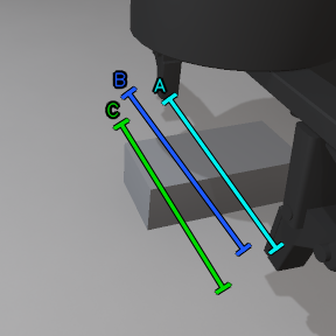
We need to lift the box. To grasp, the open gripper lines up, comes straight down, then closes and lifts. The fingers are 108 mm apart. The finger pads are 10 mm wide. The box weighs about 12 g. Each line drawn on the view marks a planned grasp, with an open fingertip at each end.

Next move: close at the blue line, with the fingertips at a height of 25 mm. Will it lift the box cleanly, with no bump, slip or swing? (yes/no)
no
